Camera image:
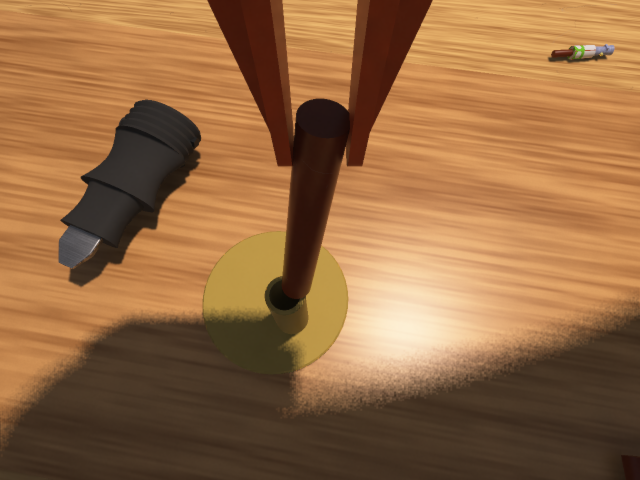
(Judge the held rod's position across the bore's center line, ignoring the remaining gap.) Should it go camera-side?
Yes.
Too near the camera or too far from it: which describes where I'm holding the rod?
Too far from it.
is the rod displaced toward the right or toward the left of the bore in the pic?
toward the right
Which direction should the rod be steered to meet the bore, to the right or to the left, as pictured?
It should be steered to the left.
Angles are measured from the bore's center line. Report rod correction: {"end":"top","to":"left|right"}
{"end":"top","to":"left"}
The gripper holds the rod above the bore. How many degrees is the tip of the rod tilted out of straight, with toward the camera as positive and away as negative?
+5°
